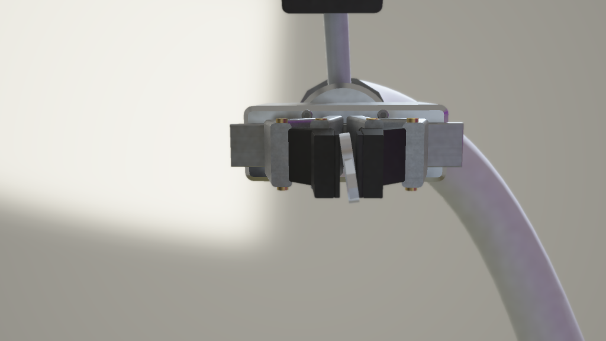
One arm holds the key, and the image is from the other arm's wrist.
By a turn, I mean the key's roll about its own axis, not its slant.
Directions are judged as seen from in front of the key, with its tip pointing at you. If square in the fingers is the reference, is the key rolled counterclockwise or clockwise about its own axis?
Counterclockwise

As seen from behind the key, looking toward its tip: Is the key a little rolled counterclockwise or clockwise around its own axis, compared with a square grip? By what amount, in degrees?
Clockwise, 8 deg

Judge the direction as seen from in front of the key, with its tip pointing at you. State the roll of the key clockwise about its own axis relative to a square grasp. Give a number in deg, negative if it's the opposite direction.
-8

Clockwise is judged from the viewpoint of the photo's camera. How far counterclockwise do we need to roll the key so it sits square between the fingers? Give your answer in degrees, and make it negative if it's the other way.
-8
